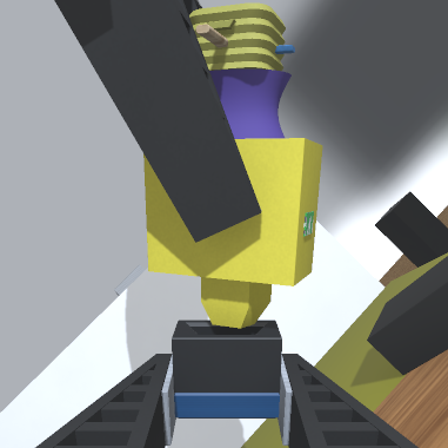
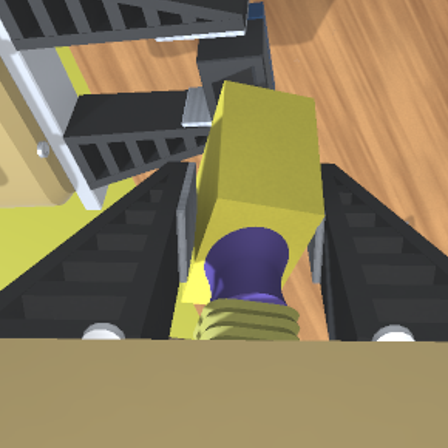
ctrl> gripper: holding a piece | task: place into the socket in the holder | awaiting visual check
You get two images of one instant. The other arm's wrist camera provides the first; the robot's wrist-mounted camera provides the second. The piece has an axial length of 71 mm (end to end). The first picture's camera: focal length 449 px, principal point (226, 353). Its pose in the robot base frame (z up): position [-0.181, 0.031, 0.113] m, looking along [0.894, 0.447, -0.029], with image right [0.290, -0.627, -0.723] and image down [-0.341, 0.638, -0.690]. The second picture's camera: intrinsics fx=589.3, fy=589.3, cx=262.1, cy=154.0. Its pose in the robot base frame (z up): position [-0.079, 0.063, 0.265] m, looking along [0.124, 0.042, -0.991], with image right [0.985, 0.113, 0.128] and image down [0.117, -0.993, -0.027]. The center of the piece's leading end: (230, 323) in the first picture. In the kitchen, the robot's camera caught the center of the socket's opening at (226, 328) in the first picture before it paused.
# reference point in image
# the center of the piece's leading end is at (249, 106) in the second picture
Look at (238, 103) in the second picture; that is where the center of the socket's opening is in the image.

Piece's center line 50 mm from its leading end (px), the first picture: (234, 124)
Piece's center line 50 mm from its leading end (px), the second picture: (245, 280)
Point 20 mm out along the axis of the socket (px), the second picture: (236, 161)
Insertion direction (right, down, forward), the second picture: [0.00, -0.73, 0.68]
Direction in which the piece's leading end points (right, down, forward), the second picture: [0.00, -0.75, 0.67]
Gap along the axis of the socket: 0.5 mm
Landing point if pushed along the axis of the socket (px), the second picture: (249, 105)
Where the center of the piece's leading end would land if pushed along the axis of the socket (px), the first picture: (230, 325)
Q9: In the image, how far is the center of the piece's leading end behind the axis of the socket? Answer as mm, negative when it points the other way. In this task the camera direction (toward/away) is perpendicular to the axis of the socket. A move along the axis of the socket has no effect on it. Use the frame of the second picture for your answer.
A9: 0.4
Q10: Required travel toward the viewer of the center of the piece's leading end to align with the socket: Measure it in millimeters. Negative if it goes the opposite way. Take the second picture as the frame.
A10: 0.4
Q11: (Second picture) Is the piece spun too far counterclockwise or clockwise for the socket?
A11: Clockwise
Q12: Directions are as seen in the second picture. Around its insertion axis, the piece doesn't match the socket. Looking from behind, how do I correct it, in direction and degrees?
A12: Counter-clockwise by 22.1°
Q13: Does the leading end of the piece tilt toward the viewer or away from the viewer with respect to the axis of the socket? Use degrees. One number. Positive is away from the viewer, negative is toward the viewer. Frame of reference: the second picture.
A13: -1.2
